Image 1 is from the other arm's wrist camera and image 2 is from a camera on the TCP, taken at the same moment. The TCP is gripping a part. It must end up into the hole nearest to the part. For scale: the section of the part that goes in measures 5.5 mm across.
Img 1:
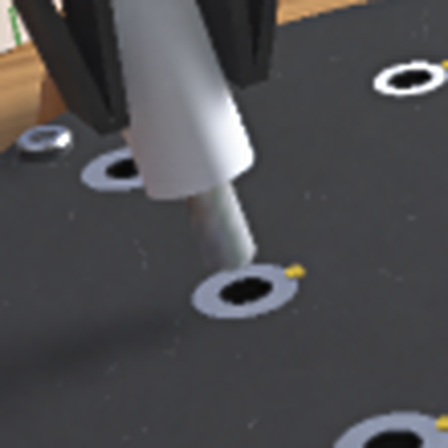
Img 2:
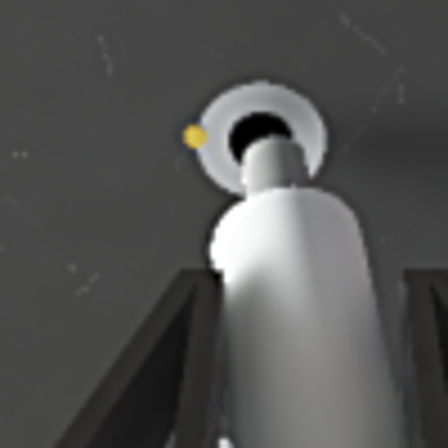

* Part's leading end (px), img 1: [233, 264]
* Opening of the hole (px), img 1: [245, 291]
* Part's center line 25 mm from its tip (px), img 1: [154, 54]
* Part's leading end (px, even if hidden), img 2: [274, 155]
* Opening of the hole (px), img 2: [261, 141]
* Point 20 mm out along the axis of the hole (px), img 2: [257, 271]
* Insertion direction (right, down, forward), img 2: [-0.02, -0.31, 0.95]
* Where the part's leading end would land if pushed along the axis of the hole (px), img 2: [274, 132]
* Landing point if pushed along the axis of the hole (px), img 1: [239, 298]
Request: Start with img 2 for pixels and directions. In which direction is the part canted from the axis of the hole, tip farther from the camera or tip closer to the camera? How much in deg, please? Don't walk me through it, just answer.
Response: Closer, 10°
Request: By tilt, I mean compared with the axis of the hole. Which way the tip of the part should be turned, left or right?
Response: It should be turned to the right.
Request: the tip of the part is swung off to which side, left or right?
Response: left
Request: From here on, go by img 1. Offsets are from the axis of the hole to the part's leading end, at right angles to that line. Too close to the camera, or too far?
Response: Too close.
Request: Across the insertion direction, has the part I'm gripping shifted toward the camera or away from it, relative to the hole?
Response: It has shifted toward the camera.
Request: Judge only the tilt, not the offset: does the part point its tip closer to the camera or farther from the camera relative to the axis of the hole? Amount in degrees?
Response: Closer, 7°
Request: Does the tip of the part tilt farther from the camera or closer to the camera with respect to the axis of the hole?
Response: Closer
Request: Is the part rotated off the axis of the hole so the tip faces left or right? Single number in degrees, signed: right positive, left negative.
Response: 9
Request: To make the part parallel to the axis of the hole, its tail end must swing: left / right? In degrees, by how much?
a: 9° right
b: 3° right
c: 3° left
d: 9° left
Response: a
